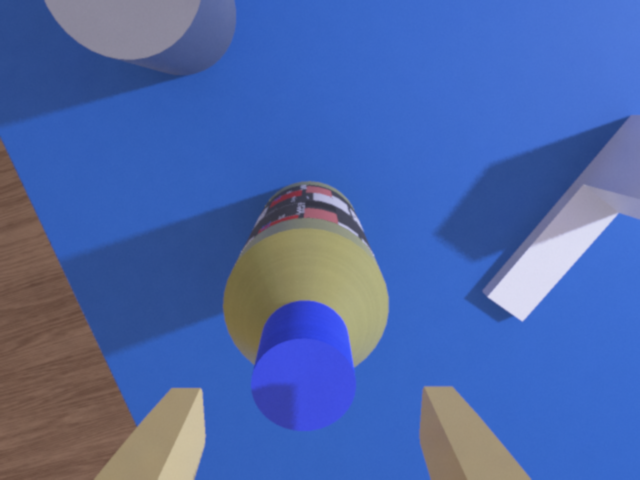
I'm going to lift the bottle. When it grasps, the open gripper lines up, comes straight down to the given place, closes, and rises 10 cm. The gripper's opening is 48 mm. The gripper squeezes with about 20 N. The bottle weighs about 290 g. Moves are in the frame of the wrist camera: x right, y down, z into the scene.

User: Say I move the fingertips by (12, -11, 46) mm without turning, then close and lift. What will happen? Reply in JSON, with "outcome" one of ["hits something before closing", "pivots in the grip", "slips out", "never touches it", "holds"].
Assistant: {"outcome": "hits something before closing"}
